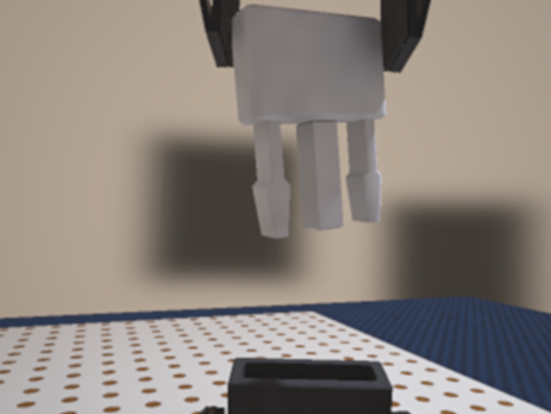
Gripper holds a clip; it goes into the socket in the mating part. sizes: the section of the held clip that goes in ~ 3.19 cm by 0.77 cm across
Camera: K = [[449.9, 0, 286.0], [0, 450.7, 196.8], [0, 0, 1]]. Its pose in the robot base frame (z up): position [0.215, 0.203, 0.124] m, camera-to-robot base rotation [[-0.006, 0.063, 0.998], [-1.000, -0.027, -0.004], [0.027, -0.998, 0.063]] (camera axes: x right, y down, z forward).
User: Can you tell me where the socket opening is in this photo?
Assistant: [309, 371]

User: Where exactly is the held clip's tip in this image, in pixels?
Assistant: [322, 227]

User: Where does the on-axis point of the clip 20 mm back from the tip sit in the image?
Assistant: [317, 142]

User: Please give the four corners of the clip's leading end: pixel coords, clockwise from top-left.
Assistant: [260, 234], [361, 219], [381, 221], [276, 238]

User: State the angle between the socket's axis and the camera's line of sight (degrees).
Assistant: 64°

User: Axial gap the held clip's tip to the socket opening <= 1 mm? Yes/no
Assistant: No

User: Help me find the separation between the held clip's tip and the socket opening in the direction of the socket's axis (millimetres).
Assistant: 36.4 mm

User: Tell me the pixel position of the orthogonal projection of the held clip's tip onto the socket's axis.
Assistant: [313, 225]

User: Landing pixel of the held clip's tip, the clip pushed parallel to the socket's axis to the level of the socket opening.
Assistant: [317, 377]

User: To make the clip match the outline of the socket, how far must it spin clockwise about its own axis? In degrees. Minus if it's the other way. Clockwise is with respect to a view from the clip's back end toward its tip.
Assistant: 28

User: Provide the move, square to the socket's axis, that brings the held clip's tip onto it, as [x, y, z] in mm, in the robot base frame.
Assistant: [3.1, 2.0, 0.4]

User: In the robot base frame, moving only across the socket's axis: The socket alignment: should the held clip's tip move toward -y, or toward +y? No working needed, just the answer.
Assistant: +y

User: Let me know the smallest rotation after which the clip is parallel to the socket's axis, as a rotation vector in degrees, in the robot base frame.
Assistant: [6, 0, 1]

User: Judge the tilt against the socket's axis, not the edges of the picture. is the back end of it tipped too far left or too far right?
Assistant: left

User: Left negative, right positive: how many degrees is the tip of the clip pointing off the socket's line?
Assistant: 6°

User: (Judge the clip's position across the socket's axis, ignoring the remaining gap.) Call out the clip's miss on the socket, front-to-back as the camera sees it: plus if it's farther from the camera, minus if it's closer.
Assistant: -3.0 mm

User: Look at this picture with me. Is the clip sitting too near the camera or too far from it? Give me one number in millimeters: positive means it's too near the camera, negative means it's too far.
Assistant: +3.0 mm

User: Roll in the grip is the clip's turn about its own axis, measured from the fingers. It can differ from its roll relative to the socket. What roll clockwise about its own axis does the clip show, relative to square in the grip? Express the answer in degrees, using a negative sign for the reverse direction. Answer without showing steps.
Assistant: -28
